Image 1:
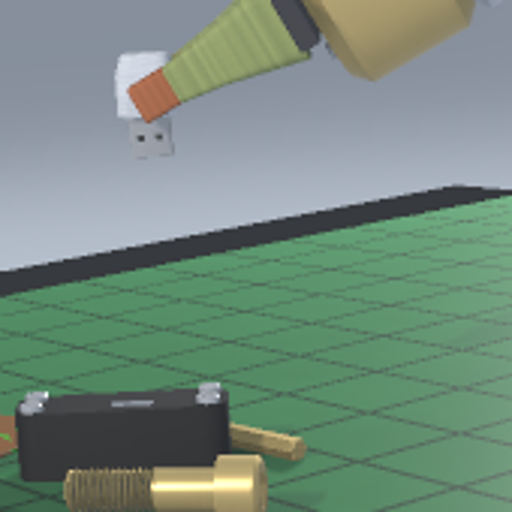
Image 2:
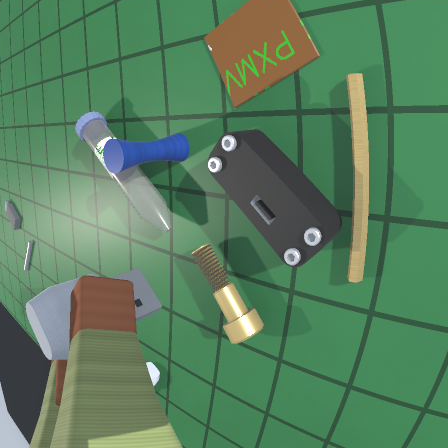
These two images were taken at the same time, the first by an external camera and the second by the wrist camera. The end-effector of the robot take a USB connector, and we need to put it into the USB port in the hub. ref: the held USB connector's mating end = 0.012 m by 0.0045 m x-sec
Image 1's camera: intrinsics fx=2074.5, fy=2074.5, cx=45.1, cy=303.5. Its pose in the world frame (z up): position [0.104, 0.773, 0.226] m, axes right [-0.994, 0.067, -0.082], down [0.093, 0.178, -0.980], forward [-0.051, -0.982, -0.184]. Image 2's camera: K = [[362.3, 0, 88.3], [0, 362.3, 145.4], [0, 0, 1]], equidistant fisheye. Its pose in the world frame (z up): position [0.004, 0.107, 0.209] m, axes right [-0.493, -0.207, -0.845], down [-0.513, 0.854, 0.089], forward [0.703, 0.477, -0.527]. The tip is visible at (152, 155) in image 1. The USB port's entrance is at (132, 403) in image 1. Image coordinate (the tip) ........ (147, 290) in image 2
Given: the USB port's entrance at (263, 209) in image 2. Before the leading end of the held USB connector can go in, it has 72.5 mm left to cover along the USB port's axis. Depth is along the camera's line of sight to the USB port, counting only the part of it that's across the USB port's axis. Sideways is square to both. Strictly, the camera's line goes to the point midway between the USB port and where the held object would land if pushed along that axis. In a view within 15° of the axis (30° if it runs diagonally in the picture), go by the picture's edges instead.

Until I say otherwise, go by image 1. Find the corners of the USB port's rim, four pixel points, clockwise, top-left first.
(111, 402), (154, 400), (153, 404), (110, 406)

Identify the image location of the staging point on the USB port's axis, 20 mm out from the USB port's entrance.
(127, 337)

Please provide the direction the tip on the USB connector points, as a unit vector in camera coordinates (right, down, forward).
[0.09, 0.97, 0.22]

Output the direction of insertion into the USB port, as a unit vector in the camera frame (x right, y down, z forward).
[0.08, 0.98, 0.18]

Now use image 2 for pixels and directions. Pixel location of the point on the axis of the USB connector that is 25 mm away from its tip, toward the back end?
(58, 324)

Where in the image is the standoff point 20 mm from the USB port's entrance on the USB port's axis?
(235, 221)

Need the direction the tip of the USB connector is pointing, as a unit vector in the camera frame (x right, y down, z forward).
[0.86, -0.12, 0.50]

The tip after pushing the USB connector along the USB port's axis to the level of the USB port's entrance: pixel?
(285, 223)

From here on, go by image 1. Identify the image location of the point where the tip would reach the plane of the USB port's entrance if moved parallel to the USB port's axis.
(169, 398)

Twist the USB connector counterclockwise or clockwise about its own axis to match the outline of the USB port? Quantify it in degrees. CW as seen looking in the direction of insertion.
counterclockwise, 2°

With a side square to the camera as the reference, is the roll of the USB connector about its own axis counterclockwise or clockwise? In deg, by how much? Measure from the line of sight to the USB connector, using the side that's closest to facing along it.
Hard to tell from this view: probably between 33° clockwise and 1° counterclockwise. I'd look again from closer, or from another side.

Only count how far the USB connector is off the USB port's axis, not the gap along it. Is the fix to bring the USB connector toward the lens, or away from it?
Toward the lens, 3 mm.

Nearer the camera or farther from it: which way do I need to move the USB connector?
Nearer the camera.

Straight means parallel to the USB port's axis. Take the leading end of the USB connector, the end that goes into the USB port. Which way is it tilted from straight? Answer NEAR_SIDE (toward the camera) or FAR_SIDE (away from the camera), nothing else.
FAR_SIDE

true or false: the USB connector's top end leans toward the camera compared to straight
true

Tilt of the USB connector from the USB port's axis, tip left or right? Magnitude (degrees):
0°

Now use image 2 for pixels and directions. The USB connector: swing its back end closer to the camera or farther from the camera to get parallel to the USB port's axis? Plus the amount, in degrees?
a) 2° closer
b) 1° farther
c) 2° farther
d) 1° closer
a

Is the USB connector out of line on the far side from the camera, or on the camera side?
On the camera side, 7 mm.

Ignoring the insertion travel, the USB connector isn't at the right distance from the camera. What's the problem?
It's too close to the camera.

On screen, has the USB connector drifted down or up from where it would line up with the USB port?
Down

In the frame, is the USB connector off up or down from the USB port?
down
